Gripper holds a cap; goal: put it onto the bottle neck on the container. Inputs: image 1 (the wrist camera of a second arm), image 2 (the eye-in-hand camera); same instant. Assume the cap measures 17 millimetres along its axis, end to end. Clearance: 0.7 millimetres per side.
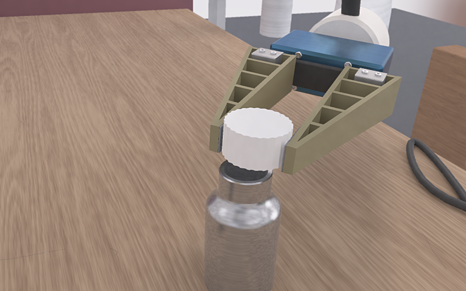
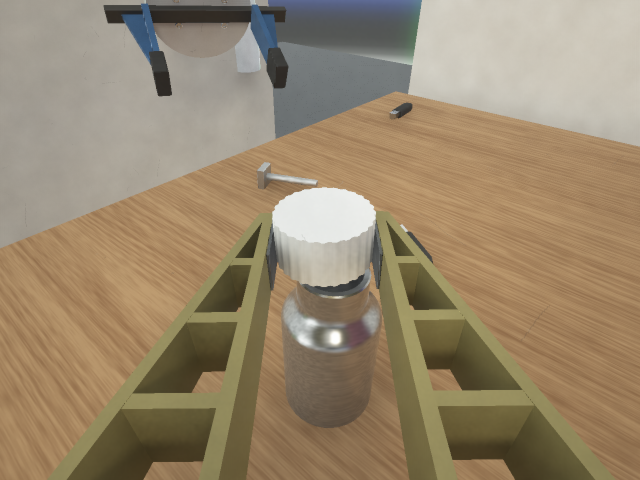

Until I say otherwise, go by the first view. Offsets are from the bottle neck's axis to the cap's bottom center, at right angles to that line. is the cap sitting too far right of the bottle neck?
yes
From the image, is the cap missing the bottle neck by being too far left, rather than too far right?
No
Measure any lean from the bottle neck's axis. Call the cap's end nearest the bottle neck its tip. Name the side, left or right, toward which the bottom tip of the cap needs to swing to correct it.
right
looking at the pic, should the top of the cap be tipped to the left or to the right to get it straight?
left
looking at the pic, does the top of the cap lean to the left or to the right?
right
